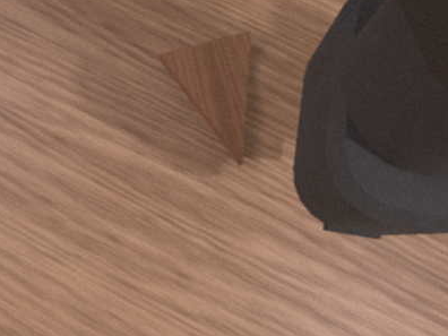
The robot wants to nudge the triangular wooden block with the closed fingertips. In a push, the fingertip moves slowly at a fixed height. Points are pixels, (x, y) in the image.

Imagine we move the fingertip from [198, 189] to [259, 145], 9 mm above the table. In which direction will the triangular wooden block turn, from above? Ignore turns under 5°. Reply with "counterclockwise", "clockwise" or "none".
counterclockwise
